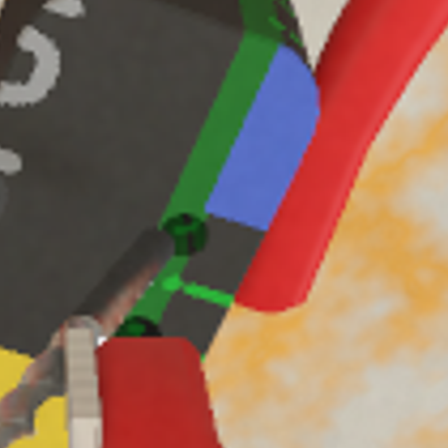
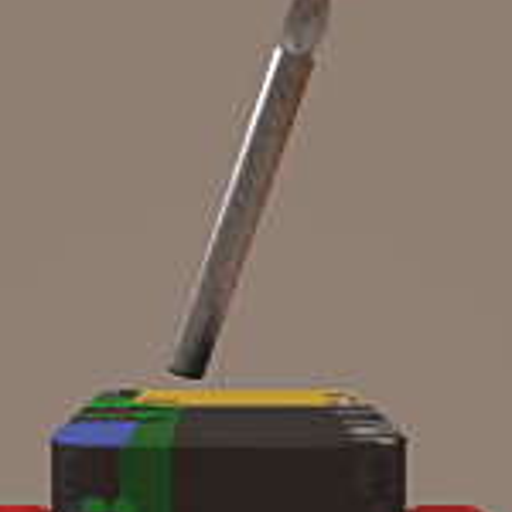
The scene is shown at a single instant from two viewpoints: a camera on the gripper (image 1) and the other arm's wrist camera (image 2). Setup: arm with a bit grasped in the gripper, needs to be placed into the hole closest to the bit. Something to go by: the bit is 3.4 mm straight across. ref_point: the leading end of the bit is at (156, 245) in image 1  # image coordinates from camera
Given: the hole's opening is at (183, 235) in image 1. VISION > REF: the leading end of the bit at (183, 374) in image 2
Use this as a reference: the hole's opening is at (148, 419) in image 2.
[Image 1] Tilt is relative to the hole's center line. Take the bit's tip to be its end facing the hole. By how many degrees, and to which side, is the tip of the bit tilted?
13° to the right
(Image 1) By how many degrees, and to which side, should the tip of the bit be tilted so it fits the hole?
13° to the left
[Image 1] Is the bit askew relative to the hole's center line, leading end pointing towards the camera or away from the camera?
away
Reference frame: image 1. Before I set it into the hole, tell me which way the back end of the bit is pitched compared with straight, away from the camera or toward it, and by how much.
Toward the camera by 16°
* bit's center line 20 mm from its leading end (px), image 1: (103, 310)
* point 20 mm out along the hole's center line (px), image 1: (199, 357)
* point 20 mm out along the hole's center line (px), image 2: (147, 173)
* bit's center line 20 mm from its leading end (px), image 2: (264, 139)
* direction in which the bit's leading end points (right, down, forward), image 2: [-0.33, 0.90, 0.28]
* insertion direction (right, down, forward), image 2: [0.00, 0.99, 0.16]
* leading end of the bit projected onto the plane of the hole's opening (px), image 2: (183, 419)
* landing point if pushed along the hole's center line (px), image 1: (154, 224)
